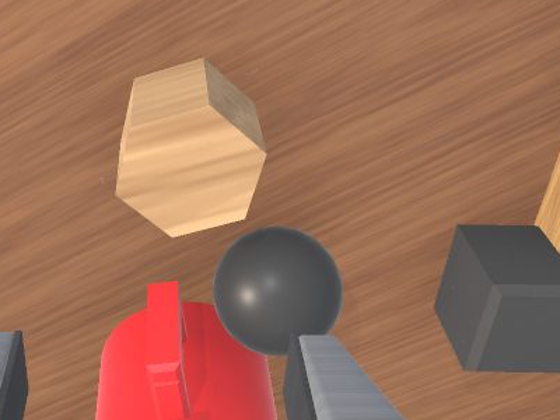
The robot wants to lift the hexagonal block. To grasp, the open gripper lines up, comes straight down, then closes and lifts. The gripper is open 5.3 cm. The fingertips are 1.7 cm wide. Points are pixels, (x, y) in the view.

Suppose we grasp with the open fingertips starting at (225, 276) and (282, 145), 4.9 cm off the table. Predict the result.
The fingers miss it, and close on air.
